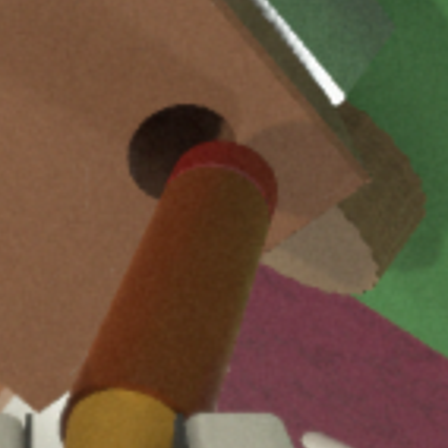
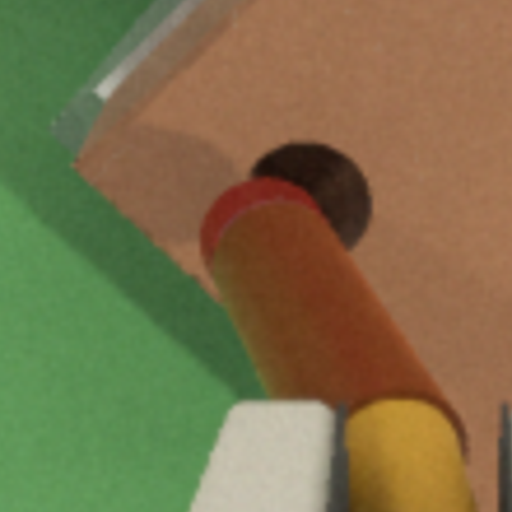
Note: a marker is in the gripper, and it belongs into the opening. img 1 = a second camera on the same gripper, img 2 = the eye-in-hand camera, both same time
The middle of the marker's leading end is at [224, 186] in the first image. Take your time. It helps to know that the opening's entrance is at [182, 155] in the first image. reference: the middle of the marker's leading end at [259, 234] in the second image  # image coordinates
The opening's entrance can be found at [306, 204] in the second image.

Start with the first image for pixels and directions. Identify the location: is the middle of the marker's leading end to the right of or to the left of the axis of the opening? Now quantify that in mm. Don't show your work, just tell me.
Right, 4.7 mm

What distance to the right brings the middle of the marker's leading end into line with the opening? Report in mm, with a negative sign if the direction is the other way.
-4.7

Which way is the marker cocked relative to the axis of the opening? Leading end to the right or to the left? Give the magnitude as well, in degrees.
Right, 16.7 degrees
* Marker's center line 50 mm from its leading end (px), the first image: [141, 408]
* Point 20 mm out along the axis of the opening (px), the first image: [198, 225]
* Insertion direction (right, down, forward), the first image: [0.00, -0.59, 0.81]
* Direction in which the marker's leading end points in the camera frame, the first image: [0.30, -0.56, 0.77]
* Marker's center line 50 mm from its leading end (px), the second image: [375, 434]
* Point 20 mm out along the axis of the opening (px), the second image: [294, 270]
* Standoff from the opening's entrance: 9.6 mm
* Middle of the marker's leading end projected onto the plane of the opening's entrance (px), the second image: [267, 204]
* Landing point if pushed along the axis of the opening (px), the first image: [216, 155]
